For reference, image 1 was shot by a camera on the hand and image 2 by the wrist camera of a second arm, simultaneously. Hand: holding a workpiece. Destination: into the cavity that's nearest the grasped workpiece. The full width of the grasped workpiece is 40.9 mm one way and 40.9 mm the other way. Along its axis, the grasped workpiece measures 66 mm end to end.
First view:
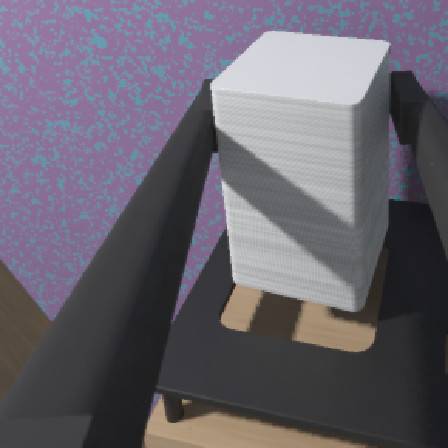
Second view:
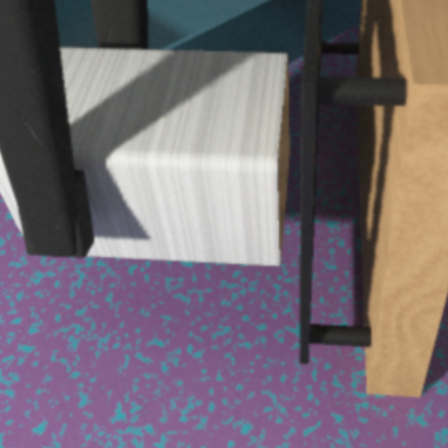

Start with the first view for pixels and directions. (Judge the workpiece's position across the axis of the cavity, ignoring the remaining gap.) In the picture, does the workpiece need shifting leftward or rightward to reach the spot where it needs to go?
It needs shifting leftward.

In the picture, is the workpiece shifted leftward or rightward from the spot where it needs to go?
It's shifted rightward.

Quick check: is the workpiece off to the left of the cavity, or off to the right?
It's off to the right.

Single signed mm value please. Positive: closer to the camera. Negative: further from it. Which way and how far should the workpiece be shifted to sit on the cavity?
6.3

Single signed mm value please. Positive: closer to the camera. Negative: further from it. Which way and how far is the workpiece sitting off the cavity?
-6.3

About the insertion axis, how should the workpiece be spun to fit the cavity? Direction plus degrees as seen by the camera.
CCW 4.5°

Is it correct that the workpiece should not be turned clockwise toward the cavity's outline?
Yes

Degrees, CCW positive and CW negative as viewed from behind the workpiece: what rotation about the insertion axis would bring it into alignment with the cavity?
4.5°

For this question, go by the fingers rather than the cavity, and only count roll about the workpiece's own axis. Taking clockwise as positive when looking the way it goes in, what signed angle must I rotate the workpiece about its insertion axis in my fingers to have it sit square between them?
-19.5°
